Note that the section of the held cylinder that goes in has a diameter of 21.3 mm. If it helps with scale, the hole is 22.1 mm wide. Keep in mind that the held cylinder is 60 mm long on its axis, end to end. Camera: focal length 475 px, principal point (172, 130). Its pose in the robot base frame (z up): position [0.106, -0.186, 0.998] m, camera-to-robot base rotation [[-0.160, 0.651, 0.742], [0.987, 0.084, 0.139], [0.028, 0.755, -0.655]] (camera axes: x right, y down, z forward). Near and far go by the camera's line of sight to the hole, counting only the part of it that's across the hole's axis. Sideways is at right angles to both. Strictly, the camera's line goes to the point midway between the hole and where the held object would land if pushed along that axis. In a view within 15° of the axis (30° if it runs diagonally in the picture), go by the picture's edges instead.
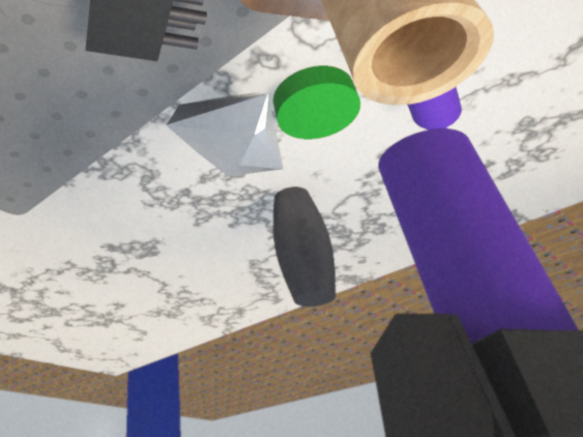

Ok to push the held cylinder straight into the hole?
No. Move the held cylinder 9 mm right and 13 mm to the near side. Then slide it straight in.

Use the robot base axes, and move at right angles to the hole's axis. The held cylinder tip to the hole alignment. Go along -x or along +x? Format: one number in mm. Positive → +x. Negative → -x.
-16

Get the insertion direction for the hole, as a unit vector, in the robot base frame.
[0.00, 0.00, -1.00]

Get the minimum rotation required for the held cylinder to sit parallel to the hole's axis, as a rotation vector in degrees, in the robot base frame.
[0, 0, 0]

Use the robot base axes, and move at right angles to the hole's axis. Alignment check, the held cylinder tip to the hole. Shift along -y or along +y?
-y

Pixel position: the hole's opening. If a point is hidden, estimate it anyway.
(421, 59)

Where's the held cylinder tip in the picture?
(423, 156)

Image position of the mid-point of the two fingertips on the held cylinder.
(516, 334)

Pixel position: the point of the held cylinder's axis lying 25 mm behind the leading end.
(467, 250)

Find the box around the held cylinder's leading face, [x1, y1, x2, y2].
[377, 127, 470, 181]

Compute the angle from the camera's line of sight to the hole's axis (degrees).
49

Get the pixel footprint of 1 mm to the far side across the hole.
2.7

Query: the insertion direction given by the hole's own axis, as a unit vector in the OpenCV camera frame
[-0.03, -0.75, 0.66]

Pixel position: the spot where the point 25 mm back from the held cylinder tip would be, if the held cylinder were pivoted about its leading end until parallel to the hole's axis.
(467, 250)

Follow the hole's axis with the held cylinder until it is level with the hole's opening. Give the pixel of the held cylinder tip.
(398, 105)
